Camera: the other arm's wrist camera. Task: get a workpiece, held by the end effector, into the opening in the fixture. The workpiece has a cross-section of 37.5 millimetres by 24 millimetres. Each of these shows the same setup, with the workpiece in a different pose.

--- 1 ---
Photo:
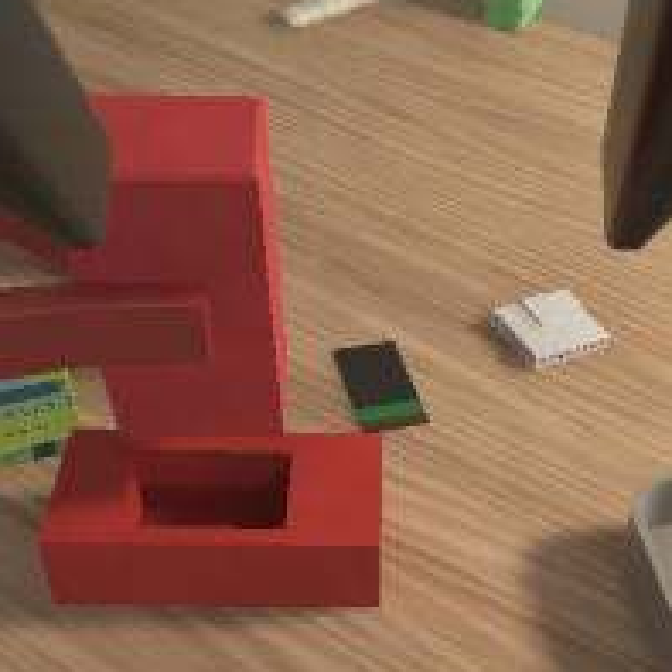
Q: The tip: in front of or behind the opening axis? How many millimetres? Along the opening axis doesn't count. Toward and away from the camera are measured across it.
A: behind, 12.6 mm

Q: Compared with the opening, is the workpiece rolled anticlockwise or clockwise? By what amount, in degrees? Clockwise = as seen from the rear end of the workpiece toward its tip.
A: anticlockwise, 2 degrees

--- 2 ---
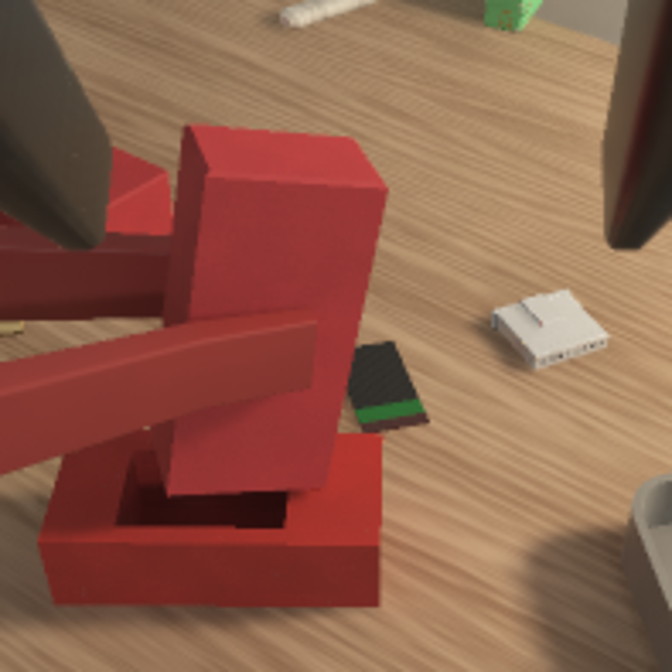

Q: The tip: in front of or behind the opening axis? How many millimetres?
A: behind, 2.3 mm

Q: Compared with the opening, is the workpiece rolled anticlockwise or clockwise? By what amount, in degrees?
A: anticlockwise, 18 degrees

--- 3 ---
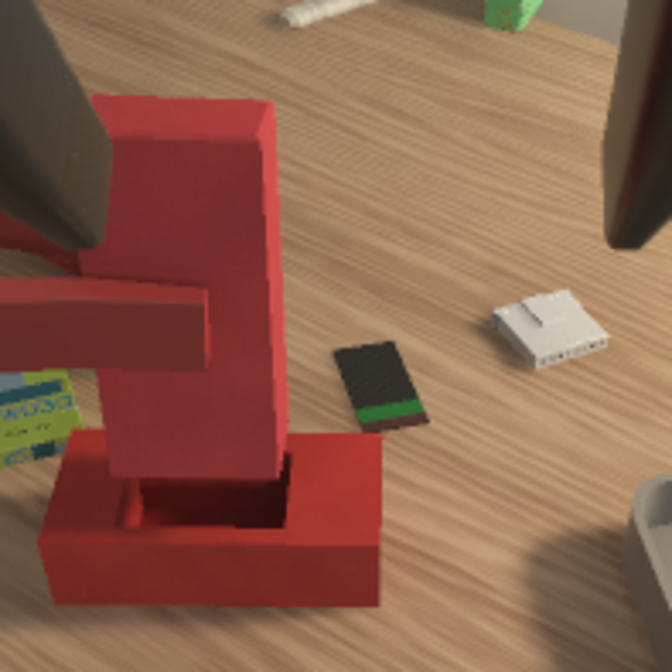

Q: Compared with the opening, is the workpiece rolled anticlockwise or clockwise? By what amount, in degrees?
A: clockwise, 1 degree

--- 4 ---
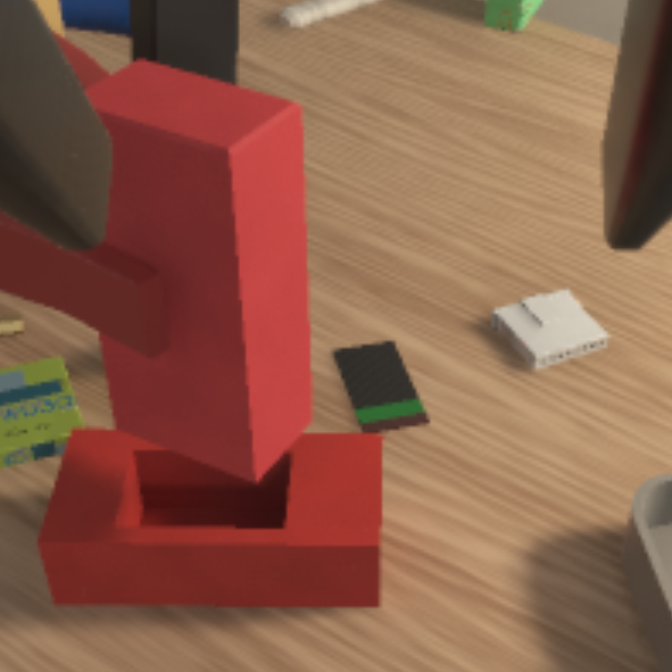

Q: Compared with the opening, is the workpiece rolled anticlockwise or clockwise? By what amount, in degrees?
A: clockwise, 28 degrees

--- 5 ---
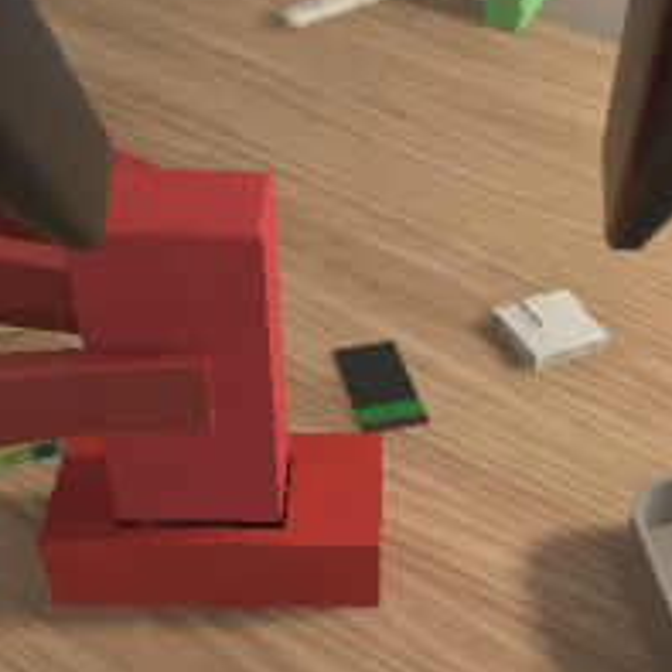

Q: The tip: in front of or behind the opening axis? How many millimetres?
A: 0.0 mm

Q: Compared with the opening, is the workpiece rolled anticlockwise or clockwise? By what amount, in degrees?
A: 0 degrees

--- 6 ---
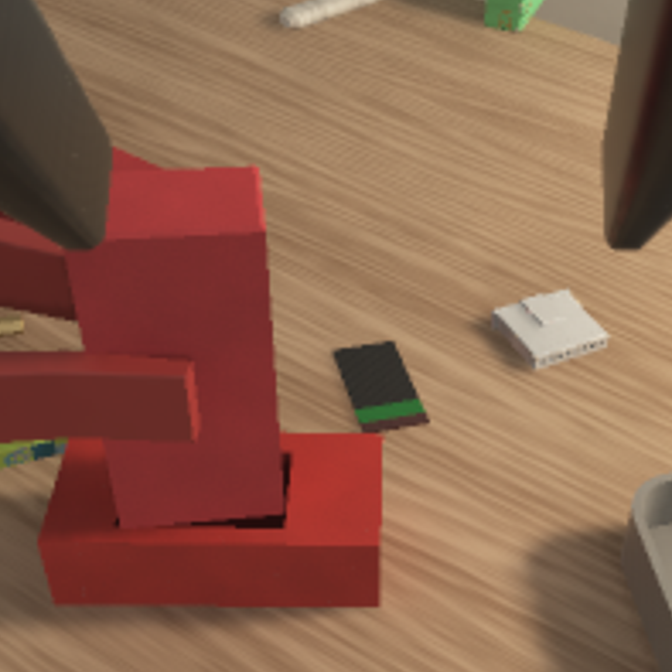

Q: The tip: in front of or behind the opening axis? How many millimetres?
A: in front, 0.2 mm

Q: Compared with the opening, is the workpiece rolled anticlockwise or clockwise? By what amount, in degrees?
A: anticlockwise, 8 degrees

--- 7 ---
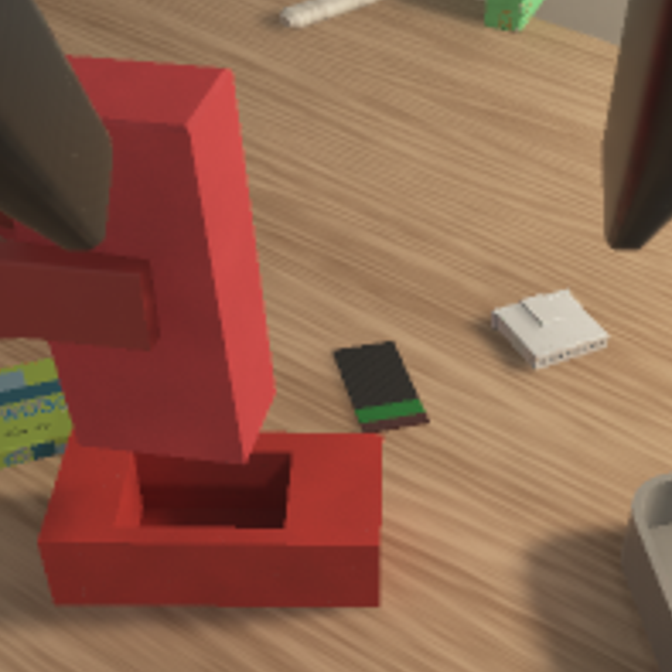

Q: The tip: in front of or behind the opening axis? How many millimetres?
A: in front, 3.3 mm

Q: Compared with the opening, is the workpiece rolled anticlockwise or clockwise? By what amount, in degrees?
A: clockwise, 11 degrees

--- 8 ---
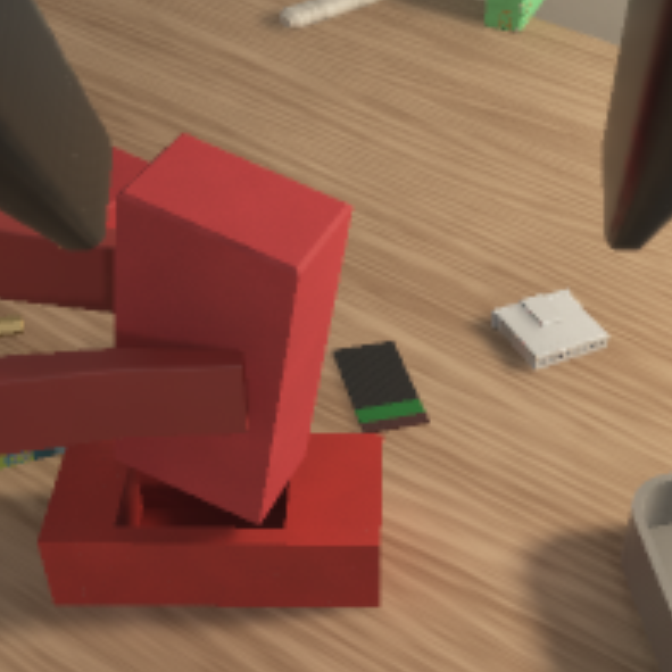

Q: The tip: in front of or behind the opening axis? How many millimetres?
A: behind, 2.4 mm

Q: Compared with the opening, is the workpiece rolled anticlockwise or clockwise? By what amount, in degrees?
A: clockwise, 22 degrees
